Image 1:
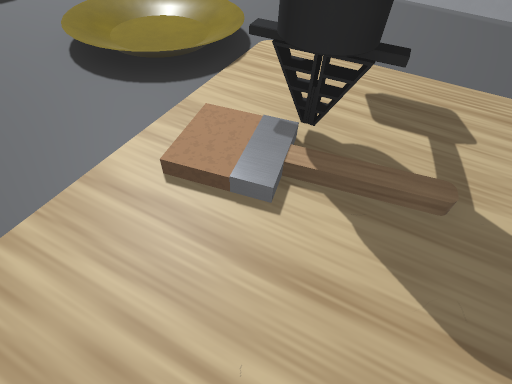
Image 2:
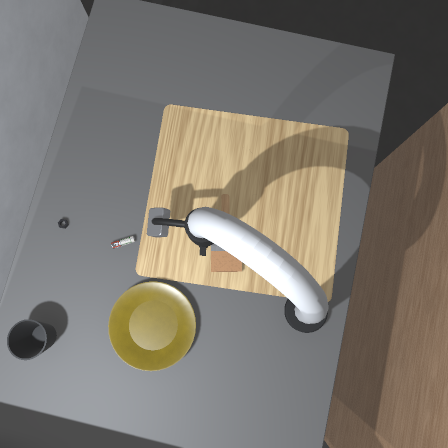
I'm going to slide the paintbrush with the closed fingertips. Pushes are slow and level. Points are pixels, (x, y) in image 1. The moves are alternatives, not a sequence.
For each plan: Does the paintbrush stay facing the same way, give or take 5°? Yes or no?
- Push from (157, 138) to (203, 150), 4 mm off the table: Yes
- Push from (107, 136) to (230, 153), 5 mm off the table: Yes
